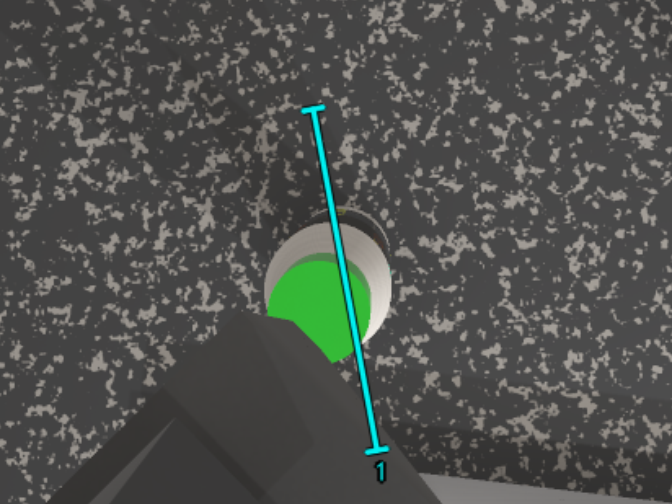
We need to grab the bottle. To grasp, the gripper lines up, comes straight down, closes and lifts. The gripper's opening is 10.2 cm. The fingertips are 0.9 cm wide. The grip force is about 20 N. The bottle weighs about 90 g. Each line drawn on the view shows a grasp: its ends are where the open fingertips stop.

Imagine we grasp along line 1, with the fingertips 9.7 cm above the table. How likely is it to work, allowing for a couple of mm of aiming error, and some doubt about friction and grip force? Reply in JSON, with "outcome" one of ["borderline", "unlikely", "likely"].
{"outcome": "likely"}
